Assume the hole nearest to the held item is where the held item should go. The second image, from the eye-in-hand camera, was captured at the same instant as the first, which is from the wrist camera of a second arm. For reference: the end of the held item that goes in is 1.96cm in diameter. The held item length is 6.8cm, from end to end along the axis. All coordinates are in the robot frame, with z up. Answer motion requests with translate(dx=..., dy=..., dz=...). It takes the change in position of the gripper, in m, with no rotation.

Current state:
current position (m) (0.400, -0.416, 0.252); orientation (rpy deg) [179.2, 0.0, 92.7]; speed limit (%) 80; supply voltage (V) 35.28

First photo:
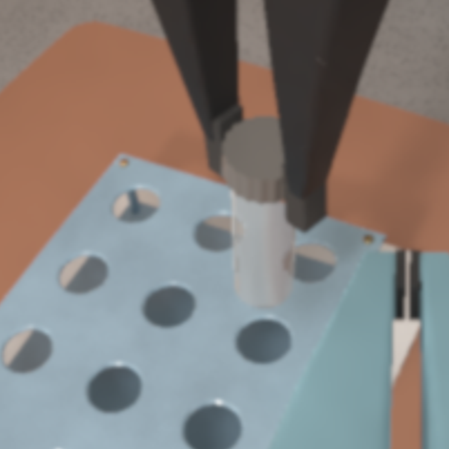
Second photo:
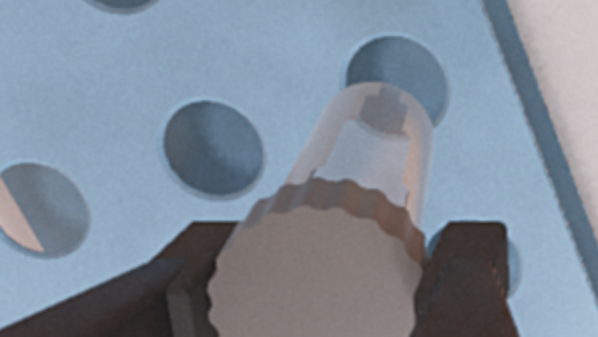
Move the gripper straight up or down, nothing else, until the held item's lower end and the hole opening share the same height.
translate(dx=0.000, dy=0.000, dz=-0.035)
